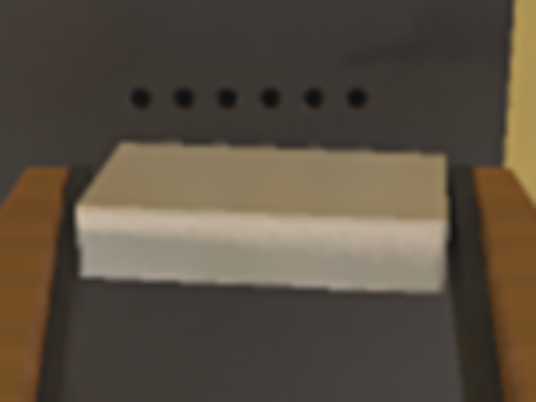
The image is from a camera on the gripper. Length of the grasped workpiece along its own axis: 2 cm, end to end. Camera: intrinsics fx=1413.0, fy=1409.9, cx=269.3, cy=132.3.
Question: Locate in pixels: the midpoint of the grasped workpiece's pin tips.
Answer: (290, 150)
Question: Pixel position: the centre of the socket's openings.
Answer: (248, 99)
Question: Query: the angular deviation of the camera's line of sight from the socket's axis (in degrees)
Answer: 19.9
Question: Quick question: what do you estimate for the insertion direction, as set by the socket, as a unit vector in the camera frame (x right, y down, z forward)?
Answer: [0.00, -0.36, 0.93]
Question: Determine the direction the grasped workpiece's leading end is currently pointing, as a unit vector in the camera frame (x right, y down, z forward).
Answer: [0.11, -0.28, 0.95]
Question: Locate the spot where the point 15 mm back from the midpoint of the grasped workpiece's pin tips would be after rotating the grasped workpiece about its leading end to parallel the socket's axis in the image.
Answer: (293, 239)
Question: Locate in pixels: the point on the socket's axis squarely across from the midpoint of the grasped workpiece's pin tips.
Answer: (246, 154)
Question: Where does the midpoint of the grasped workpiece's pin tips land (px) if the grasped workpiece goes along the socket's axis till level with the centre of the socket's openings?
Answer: (288, 96)
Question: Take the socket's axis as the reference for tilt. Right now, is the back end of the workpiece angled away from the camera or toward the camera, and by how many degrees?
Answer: Toward the camera, 4.6 degrees
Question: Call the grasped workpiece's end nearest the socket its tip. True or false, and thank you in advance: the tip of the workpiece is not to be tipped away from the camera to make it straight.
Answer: True
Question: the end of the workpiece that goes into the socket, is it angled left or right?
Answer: right
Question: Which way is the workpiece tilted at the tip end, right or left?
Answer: Right
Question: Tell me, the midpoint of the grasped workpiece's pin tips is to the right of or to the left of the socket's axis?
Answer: Right
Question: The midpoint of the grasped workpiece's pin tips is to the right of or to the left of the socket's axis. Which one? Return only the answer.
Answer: Right
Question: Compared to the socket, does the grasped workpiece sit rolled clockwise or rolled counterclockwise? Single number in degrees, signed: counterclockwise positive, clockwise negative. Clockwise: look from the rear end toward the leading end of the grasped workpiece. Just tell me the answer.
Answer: 0.0
